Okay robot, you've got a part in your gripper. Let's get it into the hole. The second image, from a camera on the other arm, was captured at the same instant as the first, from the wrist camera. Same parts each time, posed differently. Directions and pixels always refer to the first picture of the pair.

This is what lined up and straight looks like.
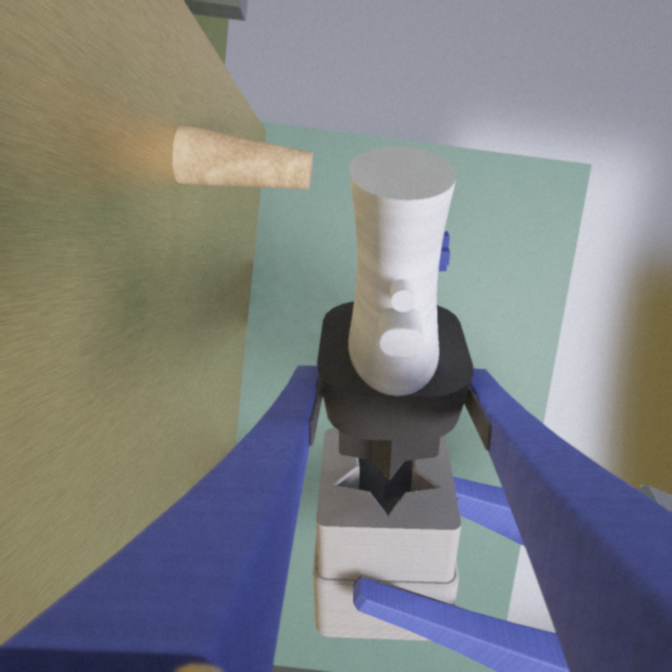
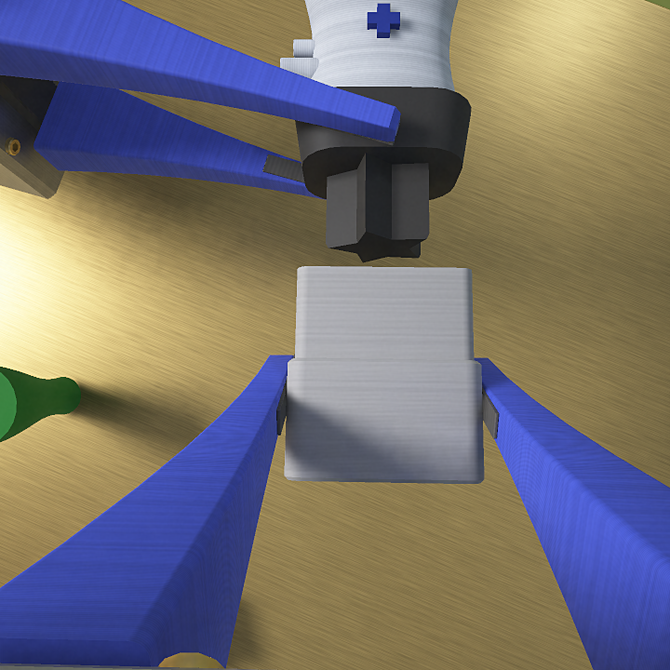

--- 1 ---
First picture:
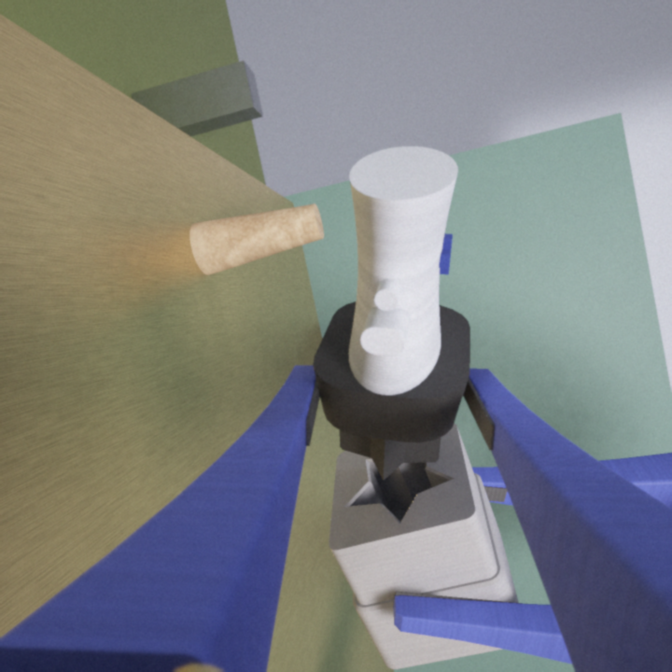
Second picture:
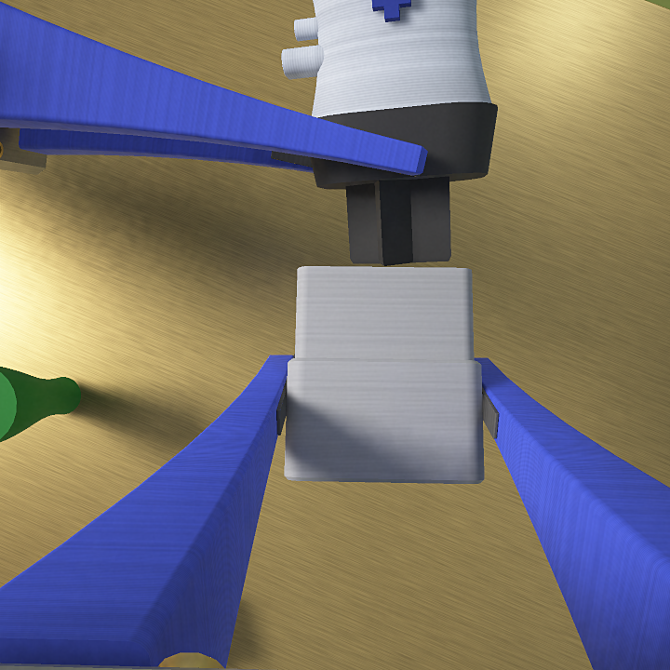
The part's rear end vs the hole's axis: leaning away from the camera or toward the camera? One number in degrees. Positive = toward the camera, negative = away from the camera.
+9
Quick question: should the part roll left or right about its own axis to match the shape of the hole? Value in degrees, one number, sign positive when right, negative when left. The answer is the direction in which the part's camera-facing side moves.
+9
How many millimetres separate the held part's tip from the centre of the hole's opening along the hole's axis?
6.9 mm

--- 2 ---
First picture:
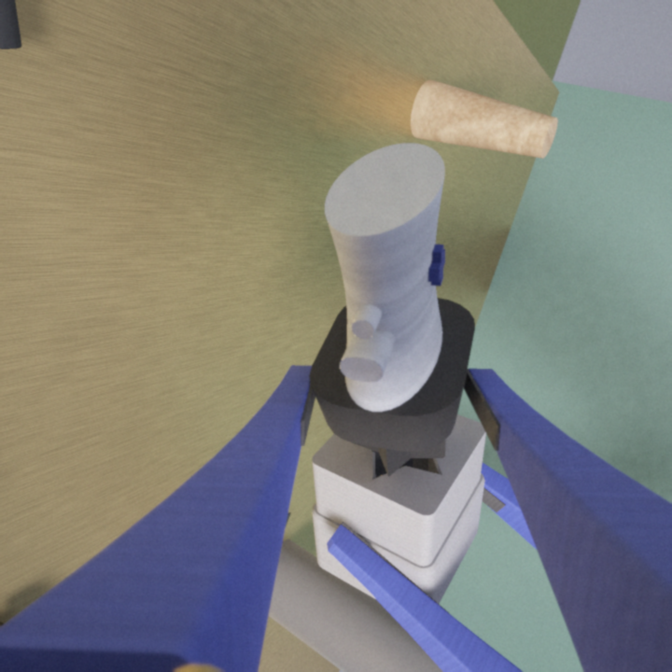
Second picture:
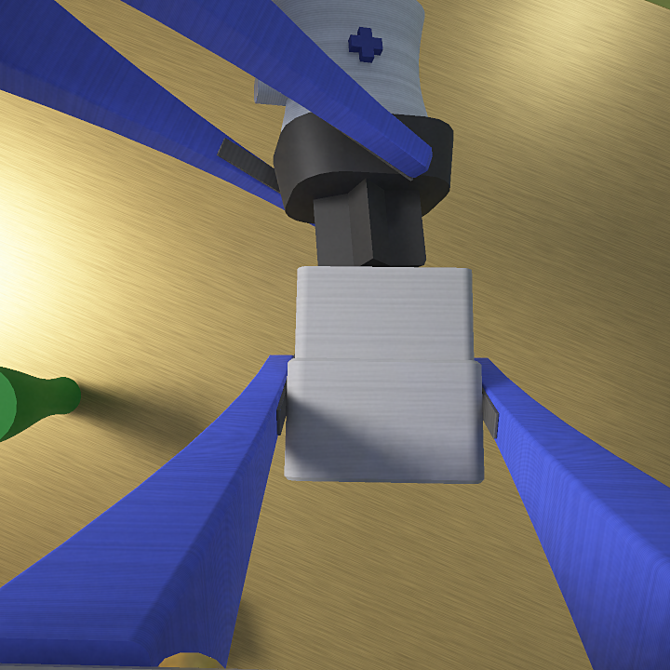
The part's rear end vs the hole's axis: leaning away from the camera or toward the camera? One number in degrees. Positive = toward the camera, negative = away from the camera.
+5
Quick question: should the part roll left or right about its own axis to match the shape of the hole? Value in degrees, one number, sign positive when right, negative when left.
-16
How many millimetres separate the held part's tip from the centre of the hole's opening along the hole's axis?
3.4 mm

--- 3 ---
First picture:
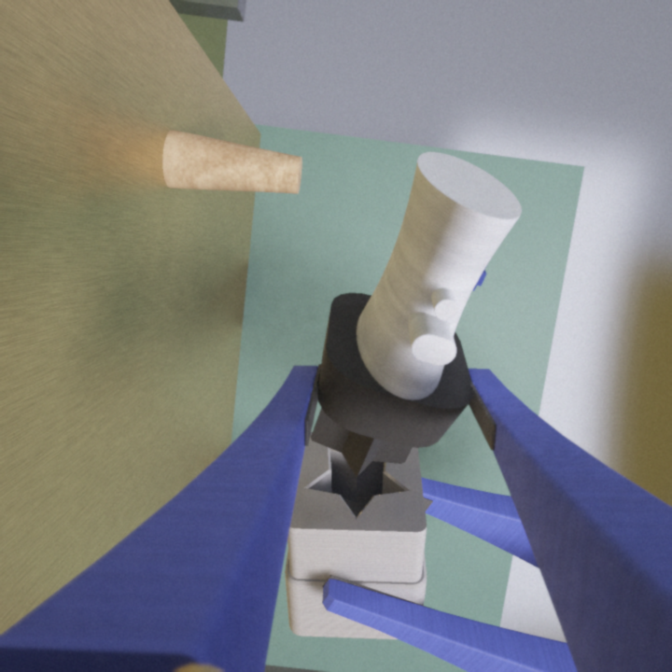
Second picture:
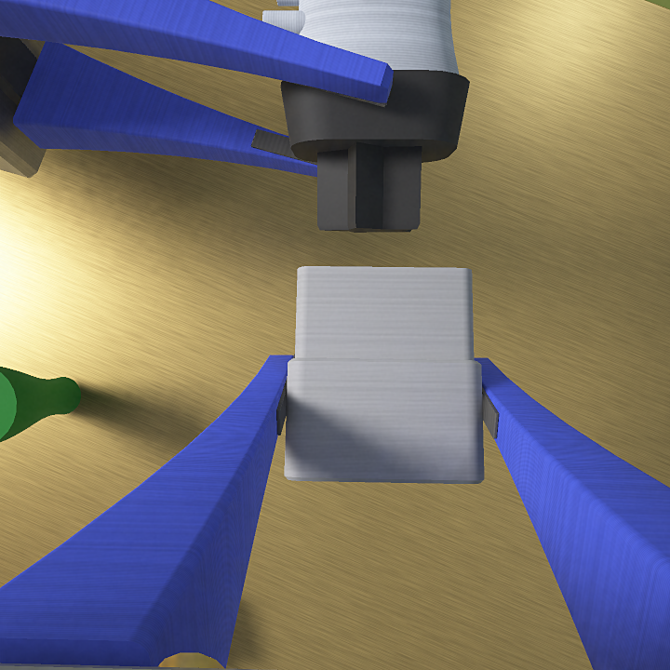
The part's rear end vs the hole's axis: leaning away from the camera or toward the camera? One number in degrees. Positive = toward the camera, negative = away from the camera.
0
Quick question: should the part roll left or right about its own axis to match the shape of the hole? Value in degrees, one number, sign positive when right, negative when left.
0
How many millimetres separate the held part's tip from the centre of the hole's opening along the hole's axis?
15.0 mm

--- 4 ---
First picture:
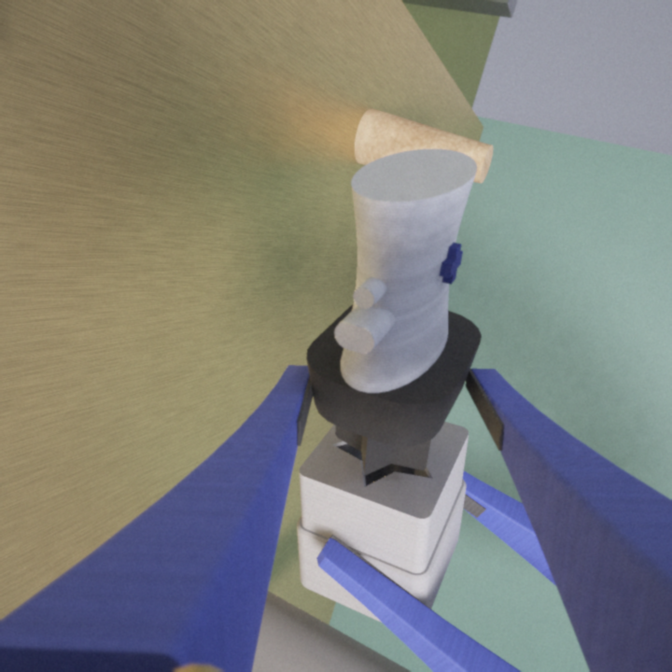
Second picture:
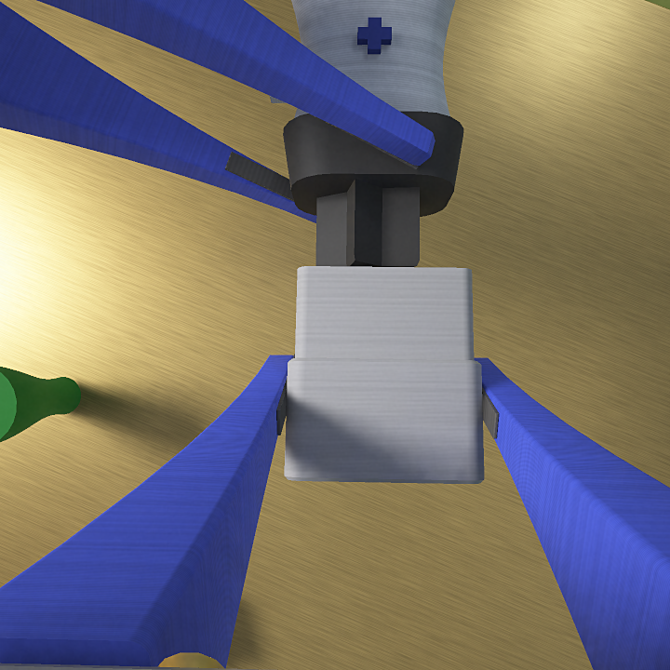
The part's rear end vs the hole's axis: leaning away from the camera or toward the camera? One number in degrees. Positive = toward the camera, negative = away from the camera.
+1
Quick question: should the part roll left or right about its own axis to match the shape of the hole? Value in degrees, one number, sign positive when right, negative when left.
0
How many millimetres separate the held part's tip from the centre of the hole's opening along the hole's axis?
4.0 mm

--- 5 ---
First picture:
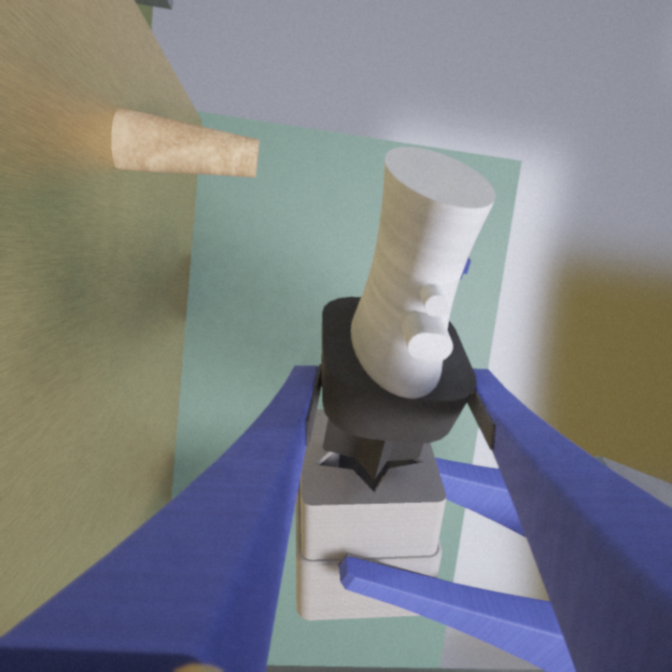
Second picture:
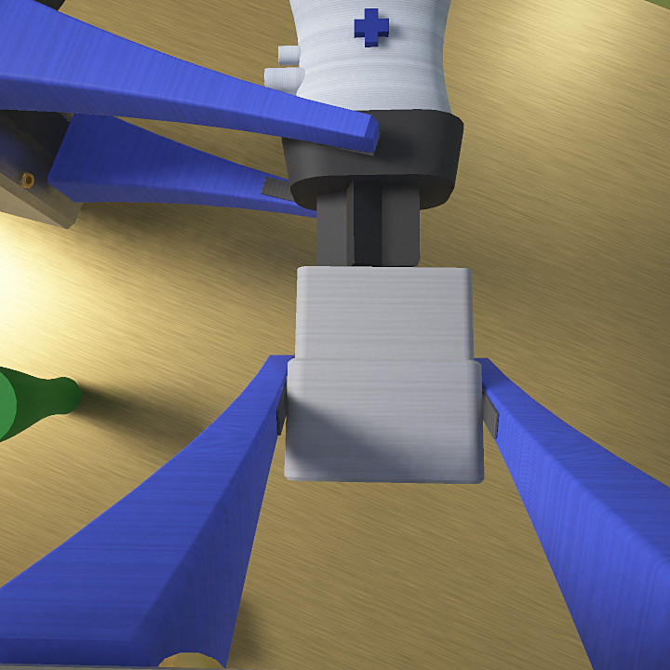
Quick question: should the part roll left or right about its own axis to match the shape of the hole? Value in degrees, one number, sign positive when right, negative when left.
+2
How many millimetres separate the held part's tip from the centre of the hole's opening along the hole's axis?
4.4 mm
